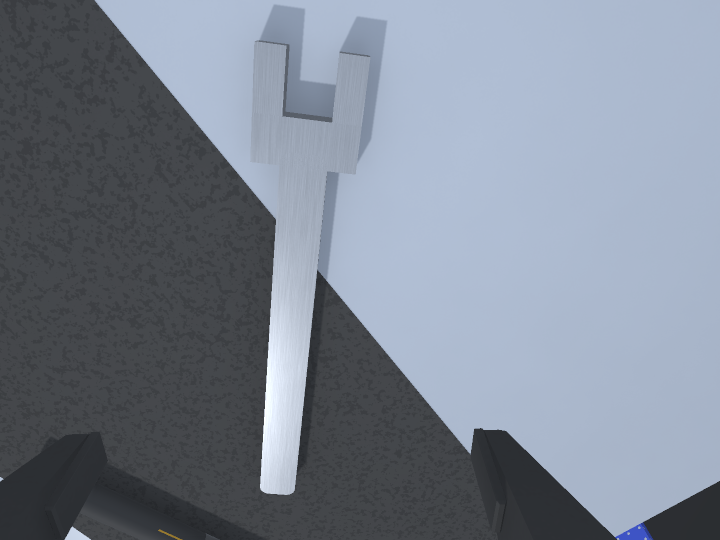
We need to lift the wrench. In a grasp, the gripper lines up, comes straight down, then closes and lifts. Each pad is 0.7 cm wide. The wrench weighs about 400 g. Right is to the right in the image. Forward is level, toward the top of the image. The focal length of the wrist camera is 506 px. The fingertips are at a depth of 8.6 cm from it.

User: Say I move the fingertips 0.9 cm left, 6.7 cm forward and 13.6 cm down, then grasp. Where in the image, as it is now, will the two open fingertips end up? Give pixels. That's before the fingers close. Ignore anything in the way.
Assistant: (204, 11) and (380, 13)

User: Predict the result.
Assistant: The fingers miss it, and close on air.

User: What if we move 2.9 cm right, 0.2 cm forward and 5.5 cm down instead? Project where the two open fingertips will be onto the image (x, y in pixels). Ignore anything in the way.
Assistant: (304, 281) and (536, 280)

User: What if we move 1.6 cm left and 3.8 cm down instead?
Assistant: (107, 325) and (371, 323)

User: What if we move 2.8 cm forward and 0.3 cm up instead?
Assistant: (50, 314) and (495, 312)

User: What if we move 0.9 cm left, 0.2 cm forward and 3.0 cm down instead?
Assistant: (120, 337) and (401, 335)

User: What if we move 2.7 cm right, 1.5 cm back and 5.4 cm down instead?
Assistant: (300, 338) and (520, 337)

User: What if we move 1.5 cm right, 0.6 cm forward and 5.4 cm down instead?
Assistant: (248, 272) and (485, 272)
